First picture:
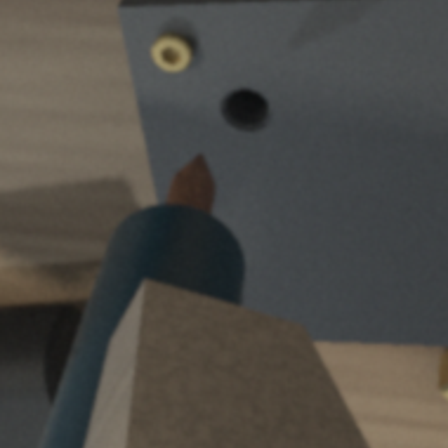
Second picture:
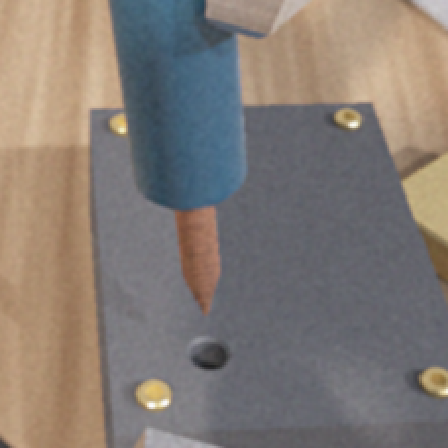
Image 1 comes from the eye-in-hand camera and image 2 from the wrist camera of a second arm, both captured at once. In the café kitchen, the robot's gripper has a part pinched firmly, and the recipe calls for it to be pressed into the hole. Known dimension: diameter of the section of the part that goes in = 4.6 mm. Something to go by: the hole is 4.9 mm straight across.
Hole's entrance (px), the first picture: [246, 109]
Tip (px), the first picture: [200, 156]
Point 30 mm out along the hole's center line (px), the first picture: [192, 288]
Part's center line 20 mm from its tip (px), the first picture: [176, 257]
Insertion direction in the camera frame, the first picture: [0.23, -0.54, 0.81]
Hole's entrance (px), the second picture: [208, 353]
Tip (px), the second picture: [205, 312]
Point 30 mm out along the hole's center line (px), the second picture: [230, 185]
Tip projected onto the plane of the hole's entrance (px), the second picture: [198, 369]
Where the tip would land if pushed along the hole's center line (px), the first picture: [220, 97]

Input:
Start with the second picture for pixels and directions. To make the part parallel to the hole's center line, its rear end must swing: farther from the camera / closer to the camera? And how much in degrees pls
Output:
Closer, 4.4°

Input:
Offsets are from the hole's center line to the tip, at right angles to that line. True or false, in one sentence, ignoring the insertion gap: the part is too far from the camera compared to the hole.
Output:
False, it is not too far from the camera.

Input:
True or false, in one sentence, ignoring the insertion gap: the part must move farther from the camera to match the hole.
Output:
True, it must move farther from the camera.
